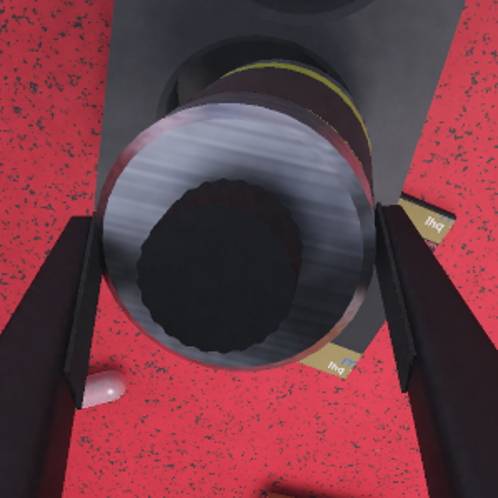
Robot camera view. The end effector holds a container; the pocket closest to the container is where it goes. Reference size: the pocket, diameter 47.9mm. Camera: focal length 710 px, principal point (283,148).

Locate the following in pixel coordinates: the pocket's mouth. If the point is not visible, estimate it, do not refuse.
(256,132)
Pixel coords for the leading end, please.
(278,150)
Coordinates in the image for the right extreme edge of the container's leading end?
(361,158)
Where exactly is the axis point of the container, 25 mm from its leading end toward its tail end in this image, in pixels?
(264,177)
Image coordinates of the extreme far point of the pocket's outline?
(251,210)
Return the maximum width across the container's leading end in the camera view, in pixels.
166
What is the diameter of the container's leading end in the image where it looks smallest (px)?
160
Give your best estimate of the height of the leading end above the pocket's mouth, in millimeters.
10.0
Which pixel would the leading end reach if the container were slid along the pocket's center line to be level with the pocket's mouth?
(279,131)
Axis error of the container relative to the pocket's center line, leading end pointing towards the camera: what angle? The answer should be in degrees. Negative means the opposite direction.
-14.2
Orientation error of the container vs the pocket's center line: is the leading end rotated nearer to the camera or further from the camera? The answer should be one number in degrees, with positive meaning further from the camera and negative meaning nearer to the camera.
14.2
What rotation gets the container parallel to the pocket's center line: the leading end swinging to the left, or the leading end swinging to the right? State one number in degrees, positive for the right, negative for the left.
-6.3
